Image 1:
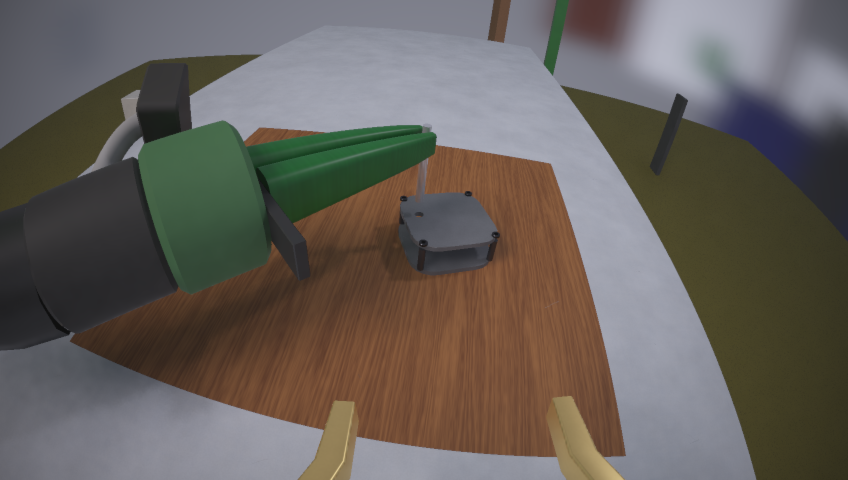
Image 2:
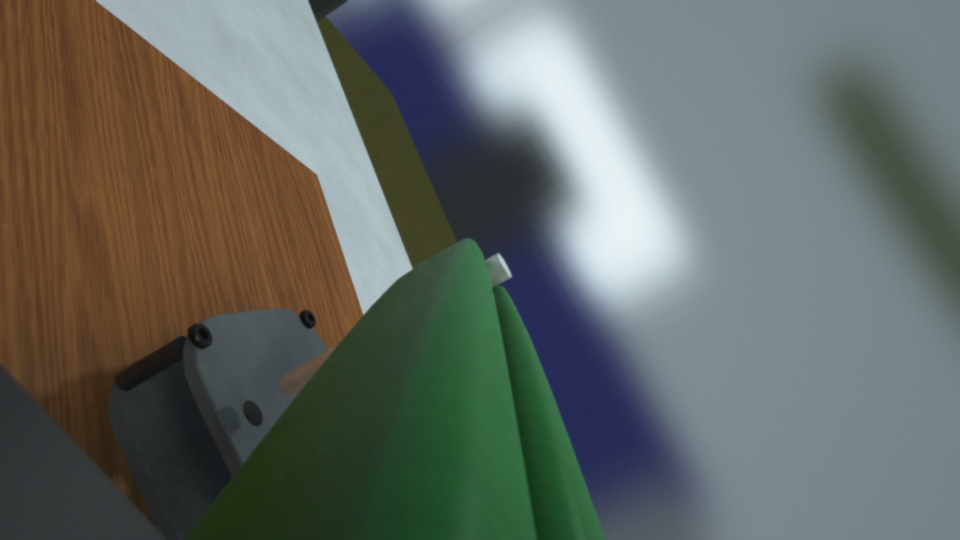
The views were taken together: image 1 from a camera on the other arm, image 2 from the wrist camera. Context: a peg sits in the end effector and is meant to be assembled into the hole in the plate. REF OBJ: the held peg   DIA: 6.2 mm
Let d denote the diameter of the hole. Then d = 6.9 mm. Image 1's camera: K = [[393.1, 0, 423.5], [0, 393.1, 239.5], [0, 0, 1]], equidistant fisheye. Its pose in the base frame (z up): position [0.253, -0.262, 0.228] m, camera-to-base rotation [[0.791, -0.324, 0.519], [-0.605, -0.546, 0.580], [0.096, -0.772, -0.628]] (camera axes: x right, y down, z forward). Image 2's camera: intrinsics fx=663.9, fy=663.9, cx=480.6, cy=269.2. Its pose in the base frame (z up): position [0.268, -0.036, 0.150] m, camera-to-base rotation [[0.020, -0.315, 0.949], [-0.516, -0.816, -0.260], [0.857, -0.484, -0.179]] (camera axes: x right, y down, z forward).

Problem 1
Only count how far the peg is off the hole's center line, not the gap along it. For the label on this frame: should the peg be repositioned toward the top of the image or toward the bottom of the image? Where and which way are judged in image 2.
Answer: Bottom

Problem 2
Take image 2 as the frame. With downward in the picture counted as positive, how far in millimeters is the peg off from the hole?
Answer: -1 mm

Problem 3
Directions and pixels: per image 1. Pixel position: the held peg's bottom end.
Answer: (419,200)

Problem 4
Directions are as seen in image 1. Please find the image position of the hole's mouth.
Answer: (419,214)

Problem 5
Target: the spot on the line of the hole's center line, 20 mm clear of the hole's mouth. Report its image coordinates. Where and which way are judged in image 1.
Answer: (421,192)

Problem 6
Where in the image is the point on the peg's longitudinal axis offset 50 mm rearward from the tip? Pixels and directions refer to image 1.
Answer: (426,139)

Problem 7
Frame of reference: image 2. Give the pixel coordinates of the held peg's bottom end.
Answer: (288,387)

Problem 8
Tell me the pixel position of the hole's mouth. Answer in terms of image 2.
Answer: (252,413)

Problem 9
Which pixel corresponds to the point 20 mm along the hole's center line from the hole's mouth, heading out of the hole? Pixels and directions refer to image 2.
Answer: (319,375)

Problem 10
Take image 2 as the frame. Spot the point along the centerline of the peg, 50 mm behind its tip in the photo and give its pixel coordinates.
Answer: (466,286)

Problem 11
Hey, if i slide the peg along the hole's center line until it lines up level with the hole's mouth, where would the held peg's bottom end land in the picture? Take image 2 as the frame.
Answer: (249,409)

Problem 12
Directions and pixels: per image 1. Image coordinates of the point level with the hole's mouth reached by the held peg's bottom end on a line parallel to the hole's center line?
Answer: (417,213)

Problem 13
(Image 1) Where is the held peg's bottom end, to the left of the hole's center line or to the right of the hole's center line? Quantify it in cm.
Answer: Left, 0.1 cm
